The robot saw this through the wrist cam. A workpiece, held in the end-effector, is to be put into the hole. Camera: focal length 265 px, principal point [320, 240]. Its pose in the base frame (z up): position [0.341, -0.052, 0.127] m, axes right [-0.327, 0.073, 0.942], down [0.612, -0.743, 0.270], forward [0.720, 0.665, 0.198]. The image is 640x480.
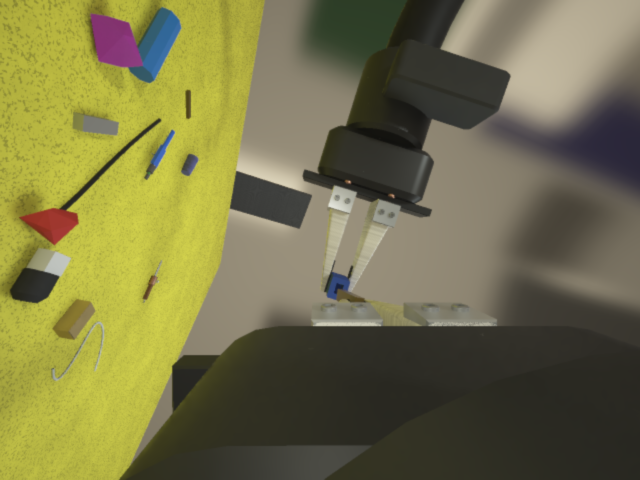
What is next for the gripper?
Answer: Swing the workpiece's back end 7° left and 6° down in the image, pivoting on its tip. Turn it 8° clockwise, as seen from its back end. Then push it straight in.
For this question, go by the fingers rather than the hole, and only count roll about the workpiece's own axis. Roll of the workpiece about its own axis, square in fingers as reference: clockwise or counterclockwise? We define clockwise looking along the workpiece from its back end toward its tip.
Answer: clockwise
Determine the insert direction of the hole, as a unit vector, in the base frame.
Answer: [0.71, 0.68, 0.18]
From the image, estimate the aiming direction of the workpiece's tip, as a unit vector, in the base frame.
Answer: [0.81, 0.58, 0.09]
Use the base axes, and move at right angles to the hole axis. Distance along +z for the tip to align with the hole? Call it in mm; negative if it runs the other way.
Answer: 0
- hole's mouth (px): [338, 289]
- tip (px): [340, 294]
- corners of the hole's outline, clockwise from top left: [336, 283], [343, 285], [340, 295], [333, 293]
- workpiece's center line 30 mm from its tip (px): [351, 301]
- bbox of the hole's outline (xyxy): [333, 283, 343, 295]
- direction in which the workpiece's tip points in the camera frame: [-0.14, 0.08, 0.99]
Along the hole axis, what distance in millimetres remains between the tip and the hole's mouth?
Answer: Hard to tell when looking along the axis: roughly 15 to 36 mm. A look from the side would help.
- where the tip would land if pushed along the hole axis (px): [338, 289]
